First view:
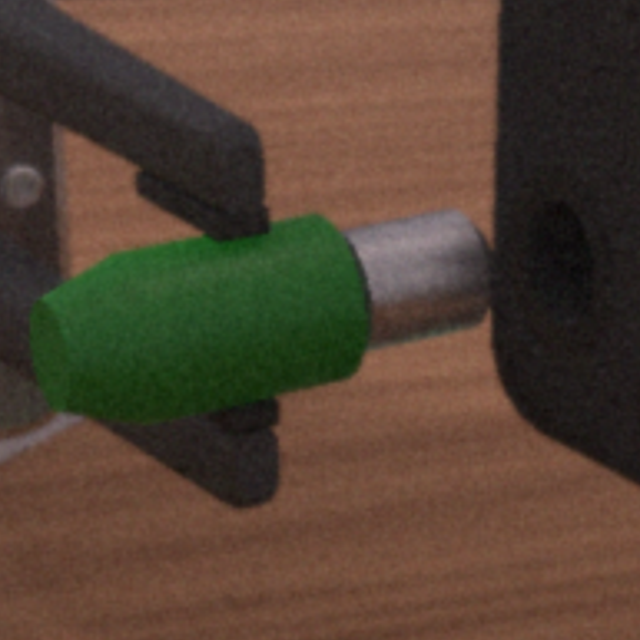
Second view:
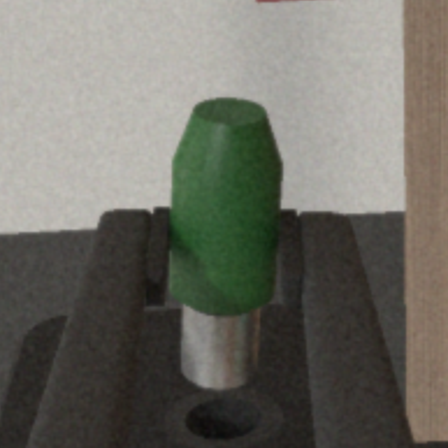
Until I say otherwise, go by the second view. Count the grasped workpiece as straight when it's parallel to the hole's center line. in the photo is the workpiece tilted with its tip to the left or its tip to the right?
left

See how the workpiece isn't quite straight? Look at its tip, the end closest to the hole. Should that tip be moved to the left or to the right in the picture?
Right

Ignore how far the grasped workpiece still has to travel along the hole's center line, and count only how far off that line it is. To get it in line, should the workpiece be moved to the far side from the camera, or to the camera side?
To the far side from the camera, 1.4 mm.

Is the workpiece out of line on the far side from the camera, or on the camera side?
On the camera side, 1.4 mm.

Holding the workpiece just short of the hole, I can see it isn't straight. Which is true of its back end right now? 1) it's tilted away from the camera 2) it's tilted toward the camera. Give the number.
2

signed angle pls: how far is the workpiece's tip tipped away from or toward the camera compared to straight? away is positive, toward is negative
+2.8°
